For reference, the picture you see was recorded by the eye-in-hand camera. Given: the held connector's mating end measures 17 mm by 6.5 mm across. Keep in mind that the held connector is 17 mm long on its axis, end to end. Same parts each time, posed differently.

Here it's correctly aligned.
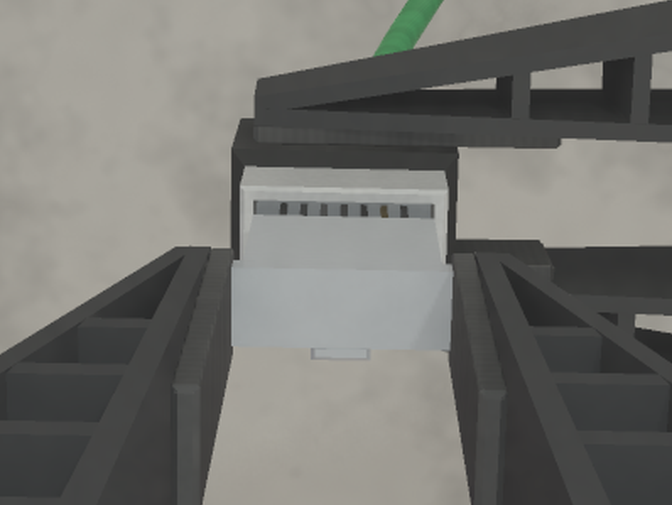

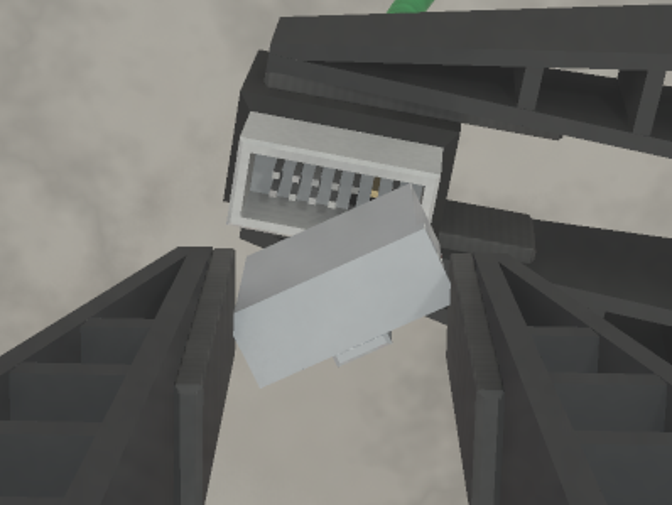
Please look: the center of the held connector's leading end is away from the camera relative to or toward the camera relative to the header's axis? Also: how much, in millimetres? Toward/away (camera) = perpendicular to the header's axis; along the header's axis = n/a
away, 0.8 mm

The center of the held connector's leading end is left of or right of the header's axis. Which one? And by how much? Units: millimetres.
right, 2.0 mm

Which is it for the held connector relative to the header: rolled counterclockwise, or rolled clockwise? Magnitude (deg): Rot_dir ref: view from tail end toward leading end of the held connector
counterclockwise, 35°
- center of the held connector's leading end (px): x=342, y=248
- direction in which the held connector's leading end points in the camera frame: [-0.02, -0.23, 0.97]

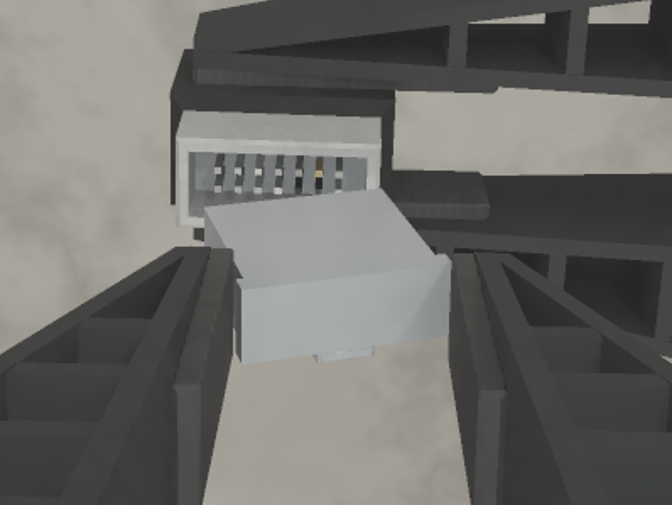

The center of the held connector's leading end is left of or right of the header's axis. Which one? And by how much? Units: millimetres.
right, 1.9 mm

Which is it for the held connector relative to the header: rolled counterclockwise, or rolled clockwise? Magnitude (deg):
counterclockwise, 1°
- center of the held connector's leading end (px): x=292, y=227
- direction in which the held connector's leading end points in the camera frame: [-0.33, -0.37, 0.87]

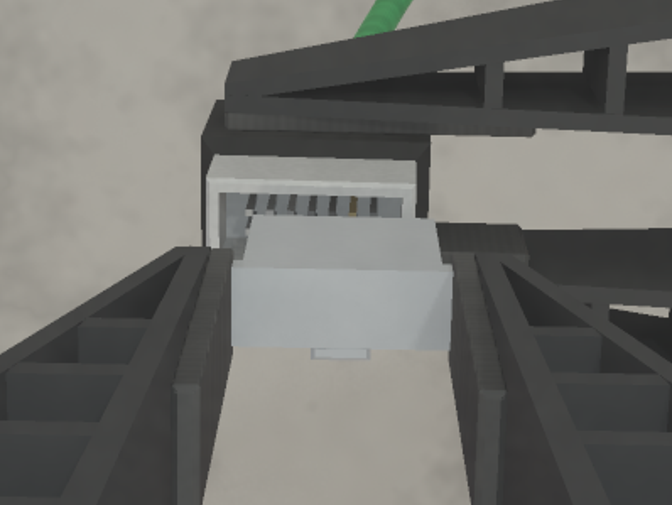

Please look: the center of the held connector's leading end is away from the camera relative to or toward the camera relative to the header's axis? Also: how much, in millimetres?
away, 0.4 mm

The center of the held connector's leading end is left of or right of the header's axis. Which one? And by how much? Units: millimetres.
right, 3.3 mm

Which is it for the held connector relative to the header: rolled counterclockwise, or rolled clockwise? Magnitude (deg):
0°
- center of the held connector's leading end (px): x=343, y=248
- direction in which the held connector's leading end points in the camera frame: [-0.02, -0.23, 0.97]

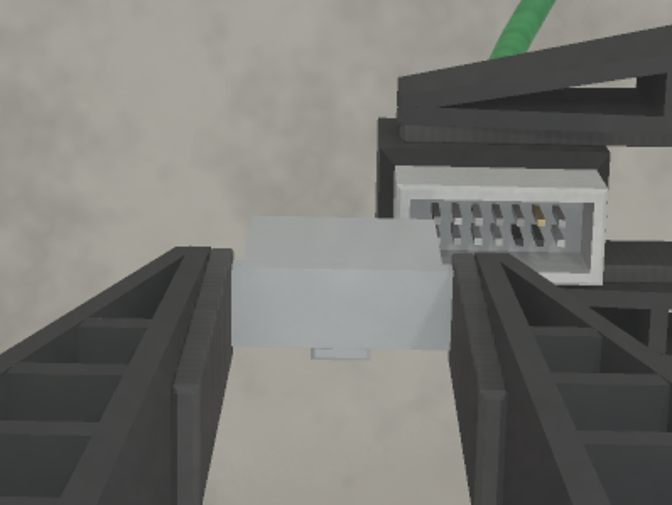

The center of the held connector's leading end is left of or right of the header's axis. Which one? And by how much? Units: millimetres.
left, 15.0 mm

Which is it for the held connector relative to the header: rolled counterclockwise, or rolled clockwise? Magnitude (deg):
0°
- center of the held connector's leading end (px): x=343, y=249
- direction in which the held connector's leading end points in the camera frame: [-0.02, -0.23, 0.97]

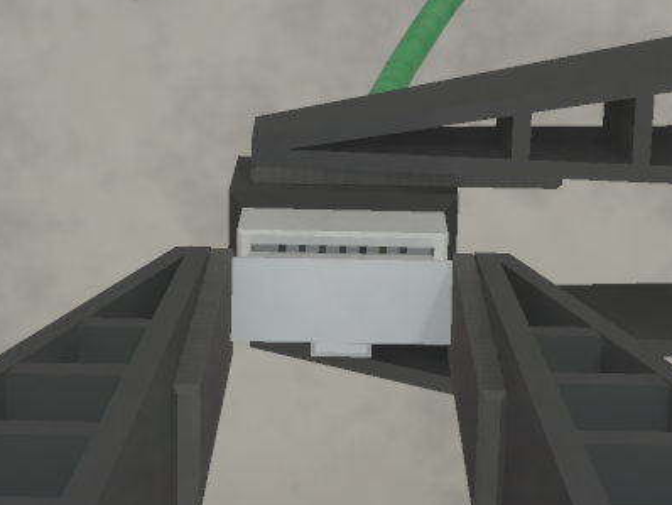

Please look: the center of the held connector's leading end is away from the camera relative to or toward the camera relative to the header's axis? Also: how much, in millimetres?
away, 0.1 mm

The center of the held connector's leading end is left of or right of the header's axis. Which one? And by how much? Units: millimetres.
left, 0.2 mm

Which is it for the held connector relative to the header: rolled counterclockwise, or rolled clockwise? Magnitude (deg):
0°
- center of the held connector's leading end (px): x=339, y=287
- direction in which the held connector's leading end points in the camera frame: [-0.04, 0.02, 1.00]

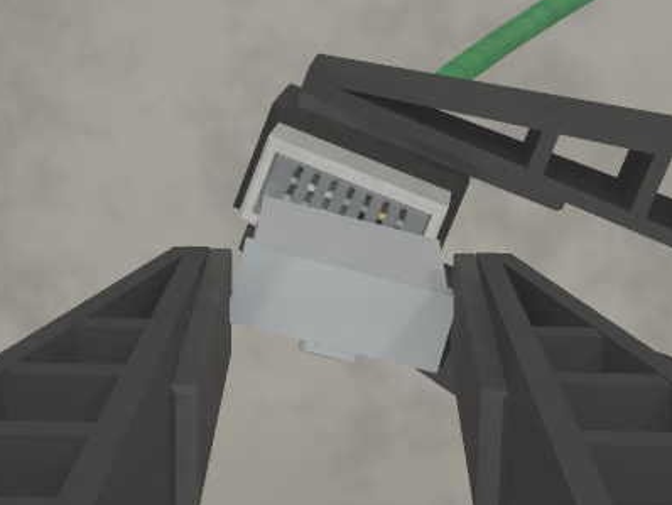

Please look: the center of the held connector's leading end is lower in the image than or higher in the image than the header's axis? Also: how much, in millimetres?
higher, 0.3 mm

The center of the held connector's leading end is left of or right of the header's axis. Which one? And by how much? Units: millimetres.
right, 1.8 mm

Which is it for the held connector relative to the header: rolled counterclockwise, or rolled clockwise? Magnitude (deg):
counterclockwise, 6°
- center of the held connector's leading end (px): x=343, y=248
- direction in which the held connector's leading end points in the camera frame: [-0.02, -0.23, 0.97]

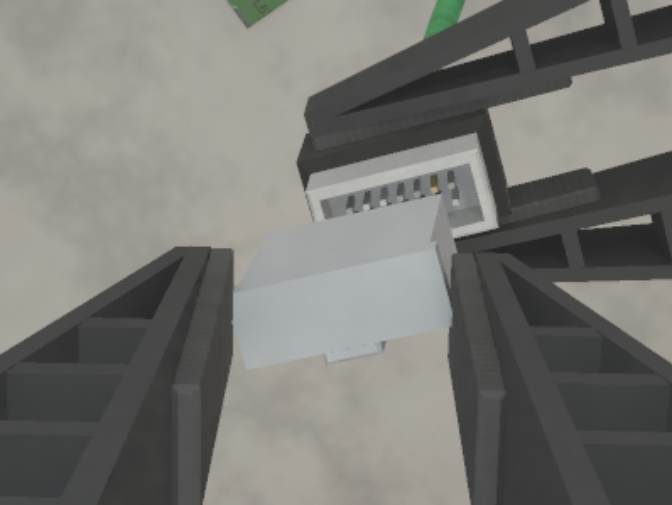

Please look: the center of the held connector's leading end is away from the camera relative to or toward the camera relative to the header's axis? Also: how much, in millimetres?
toward, 5.2 mm

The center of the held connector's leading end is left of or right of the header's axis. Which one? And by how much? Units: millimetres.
left, 3.6 mm

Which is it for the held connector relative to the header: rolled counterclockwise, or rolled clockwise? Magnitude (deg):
0°
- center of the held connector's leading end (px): x=363, y=244
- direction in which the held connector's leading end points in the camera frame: [0.10, -0.26, 0.96]
